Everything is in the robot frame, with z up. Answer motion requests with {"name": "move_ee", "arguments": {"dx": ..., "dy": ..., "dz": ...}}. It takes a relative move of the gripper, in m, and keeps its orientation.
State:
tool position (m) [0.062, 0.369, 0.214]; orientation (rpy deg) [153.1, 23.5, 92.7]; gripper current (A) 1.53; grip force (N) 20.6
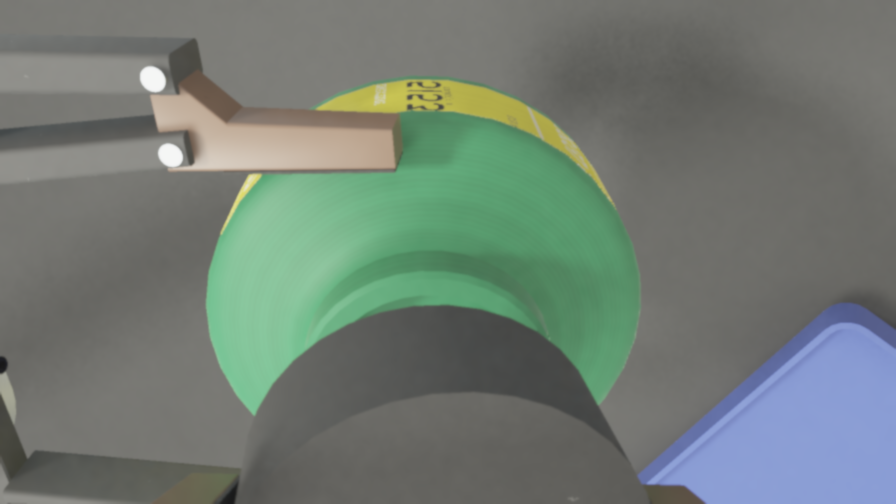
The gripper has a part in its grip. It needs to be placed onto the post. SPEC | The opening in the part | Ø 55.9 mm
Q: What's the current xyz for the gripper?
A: [0.062, 0.369, 0.214]
